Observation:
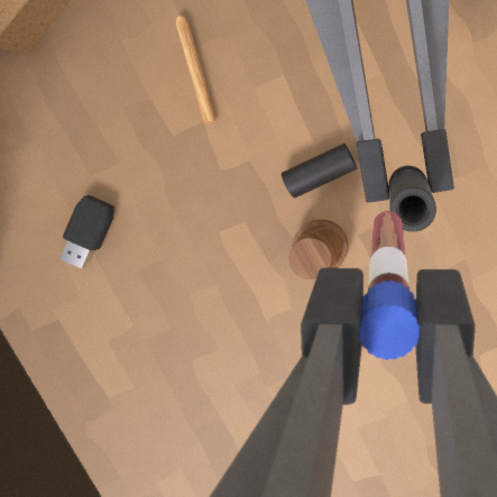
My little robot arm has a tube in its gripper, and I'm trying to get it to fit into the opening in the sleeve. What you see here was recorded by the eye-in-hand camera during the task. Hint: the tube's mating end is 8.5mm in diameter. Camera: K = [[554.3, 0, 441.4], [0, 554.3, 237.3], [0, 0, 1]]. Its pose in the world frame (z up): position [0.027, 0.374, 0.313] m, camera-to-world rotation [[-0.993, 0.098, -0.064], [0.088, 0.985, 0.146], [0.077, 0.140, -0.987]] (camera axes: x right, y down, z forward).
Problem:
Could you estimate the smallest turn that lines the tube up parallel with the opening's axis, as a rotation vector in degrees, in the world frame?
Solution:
[0, 0, 0]

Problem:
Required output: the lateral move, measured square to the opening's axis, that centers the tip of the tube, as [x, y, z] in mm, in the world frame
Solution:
[-8.3, 1.4, -0.3]

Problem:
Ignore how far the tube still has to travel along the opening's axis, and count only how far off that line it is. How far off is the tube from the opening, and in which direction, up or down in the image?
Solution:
1 mm up

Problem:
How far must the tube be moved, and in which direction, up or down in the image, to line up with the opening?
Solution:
1 mm down

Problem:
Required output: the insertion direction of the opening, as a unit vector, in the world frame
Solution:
[0.01, -0.17, -0.99]

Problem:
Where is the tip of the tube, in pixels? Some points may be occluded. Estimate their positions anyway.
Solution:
[387, 224]

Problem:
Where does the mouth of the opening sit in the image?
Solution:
[413, 209]

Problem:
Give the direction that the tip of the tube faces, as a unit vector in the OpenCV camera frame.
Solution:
[-0.10, -0.29, 0.95]

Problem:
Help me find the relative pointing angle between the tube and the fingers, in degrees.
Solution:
2

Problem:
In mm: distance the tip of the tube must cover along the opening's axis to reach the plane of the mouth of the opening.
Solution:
Can't tell exactly from nearly end-on: about 14 to 34 mm. A look from the side would help.

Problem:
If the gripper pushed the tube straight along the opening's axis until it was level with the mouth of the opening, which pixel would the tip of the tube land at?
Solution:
[387, 208]
